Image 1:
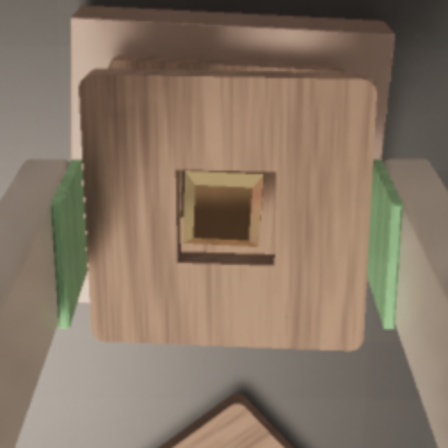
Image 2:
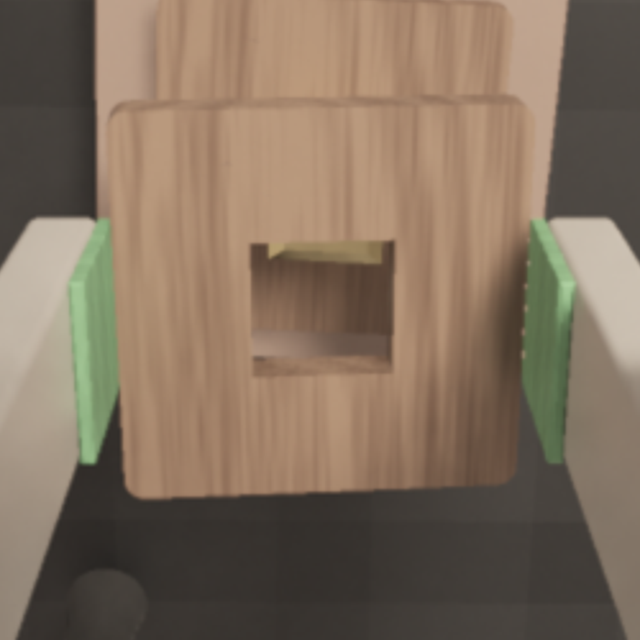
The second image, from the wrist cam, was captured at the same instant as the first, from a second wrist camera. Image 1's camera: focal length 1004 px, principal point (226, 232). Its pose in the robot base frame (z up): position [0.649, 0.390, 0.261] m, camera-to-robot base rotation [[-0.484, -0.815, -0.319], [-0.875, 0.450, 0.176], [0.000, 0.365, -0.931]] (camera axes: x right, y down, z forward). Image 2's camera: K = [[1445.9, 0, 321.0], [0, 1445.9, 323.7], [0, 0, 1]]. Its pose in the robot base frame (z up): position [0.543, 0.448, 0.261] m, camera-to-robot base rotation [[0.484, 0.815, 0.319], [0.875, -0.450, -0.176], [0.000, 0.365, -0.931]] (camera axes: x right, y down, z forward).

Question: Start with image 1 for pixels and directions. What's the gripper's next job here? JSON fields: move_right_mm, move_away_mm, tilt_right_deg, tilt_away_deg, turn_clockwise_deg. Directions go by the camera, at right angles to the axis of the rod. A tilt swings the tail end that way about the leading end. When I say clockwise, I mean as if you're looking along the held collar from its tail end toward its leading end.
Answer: {"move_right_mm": -1.1, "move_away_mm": 6.2, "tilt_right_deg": 5, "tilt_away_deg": 1, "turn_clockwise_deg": 3}
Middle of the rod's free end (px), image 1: (222, 213)
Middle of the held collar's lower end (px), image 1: (228, 207)
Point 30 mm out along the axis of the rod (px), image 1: (221, 276)
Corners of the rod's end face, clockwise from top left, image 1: (195, 184), (252, 187), (249, 240), (192, 238)
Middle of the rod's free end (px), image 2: (327, 211)
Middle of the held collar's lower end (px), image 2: (319, 293)
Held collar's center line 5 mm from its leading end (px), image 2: (322, 308)
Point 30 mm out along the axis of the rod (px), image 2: (328, 291)
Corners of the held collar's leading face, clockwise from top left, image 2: (107, 100), (526, 92), (506, 463), (128, 477)
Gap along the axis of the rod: 13.9 mm
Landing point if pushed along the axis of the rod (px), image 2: (319, 256)
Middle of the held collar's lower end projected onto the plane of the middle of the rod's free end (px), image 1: (228, 182)
